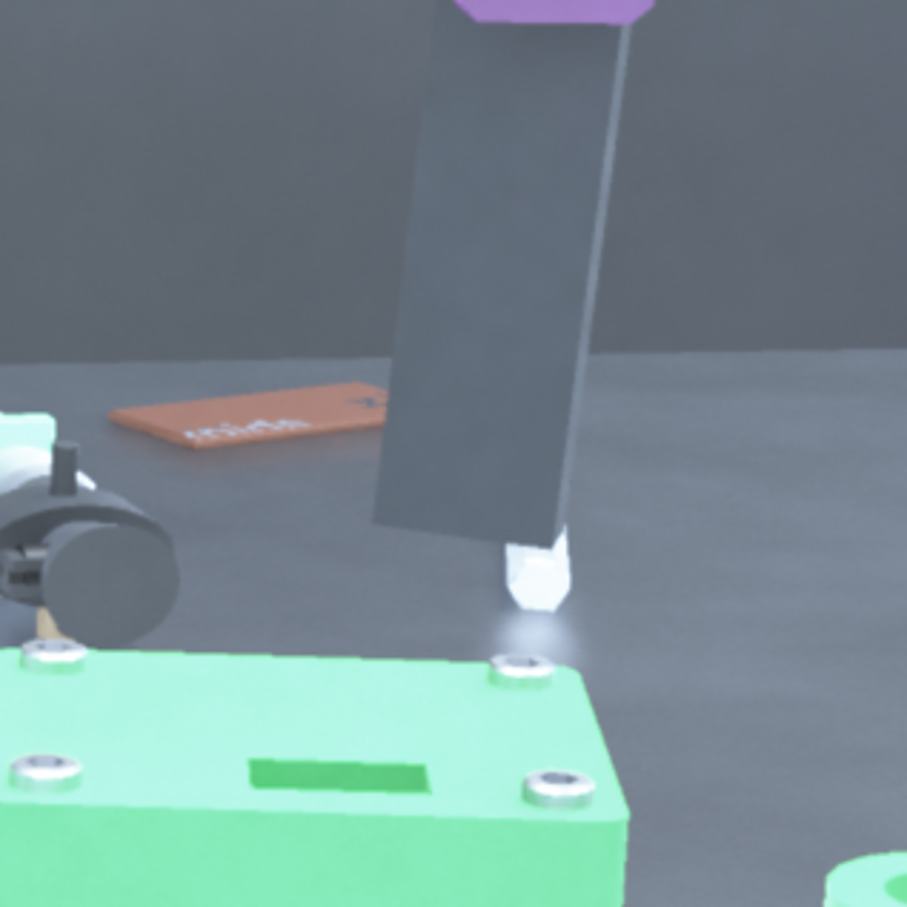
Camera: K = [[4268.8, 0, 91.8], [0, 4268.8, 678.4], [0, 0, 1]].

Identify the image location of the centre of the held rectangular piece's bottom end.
(468, 528)
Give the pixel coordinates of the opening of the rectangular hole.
(338, 776)
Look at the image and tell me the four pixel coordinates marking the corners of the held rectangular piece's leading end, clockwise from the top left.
(387, 506), (563, 532), (552, 550), (371, 524)
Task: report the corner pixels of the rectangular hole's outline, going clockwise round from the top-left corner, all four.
(247, 758), (425, 763), (432, 794), (250, 788)
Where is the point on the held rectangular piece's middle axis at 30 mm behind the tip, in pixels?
(516, 156)
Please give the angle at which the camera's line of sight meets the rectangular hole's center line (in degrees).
72.8°
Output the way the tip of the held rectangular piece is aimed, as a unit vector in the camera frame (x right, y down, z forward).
[-0.10, 0.96, 0.24]
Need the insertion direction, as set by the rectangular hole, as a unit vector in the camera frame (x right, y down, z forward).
[-0.03, 0.96, 0.28]
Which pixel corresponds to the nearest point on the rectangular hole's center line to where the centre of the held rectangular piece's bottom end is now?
(352, 499)
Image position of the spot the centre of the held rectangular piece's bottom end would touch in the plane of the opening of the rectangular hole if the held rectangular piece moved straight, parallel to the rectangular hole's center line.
(452, 811)
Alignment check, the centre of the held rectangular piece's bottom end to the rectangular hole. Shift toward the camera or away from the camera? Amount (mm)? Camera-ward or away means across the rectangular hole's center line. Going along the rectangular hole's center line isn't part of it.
away, 8.0 mm
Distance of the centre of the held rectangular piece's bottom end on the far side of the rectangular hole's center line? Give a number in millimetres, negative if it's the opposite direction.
-8.0
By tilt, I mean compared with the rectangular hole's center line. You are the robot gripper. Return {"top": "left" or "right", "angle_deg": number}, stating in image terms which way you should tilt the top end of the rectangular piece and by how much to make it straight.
{"top": "left", "angle_deg": 4.0}
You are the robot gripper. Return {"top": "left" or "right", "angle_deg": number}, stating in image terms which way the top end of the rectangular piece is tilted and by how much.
{"top": "right", "angle_deg": 4.0}
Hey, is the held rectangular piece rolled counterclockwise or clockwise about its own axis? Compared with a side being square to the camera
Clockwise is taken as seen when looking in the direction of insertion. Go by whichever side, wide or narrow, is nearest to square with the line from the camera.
clockwise
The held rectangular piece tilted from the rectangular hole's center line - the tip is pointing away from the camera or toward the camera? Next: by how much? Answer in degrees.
toward, 2.3°
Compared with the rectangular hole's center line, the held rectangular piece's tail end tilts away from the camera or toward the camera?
away
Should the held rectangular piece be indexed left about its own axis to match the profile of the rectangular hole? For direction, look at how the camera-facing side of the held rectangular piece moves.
no
